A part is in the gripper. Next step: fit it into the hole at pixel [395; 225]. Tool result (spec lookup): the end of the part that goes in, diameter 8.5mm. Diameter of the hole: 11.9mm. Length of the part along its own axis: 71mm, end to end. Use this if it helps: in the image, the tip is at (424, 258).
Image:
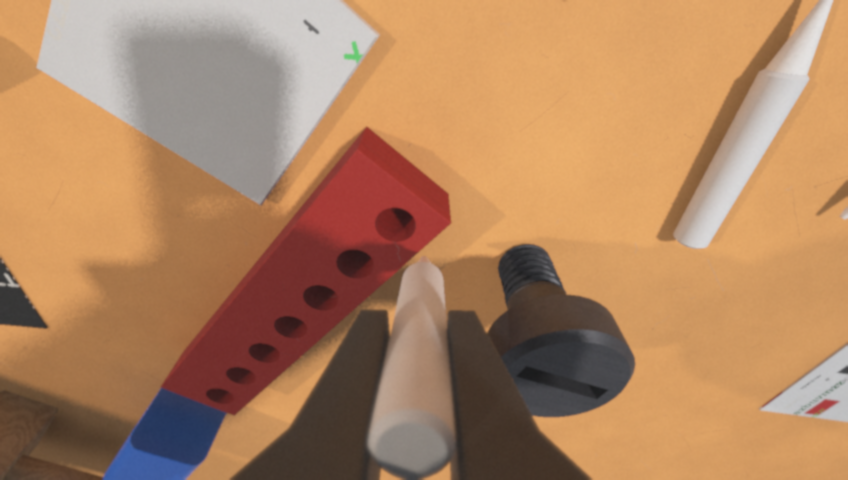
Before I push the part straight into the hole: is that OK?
No. Tilt the part's tail end 2° right and 20° farther from the camera, pivoting on its tip. Move the part 9.1 mm left and 9.4 mm closer to the camera. Then push it straight in.

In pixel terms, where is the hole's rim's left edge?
(374, 223)

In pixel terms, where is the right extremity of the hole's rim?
(416, 226)

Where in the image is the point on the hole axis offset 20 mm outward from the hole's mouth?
(389, 270)

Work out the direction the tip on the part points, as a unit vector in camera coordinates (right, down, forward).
[0.02, -0.27, 0.96]

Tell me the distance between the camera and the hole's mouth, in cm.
10.8 cm

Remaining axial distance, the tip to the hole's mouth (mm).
2.7 mm

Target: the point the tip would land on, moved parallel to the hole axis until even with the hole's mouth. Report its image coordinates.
(424, 252)

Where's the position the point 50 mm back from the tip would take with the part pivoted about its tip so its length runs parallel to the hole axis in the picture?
(422, 423)
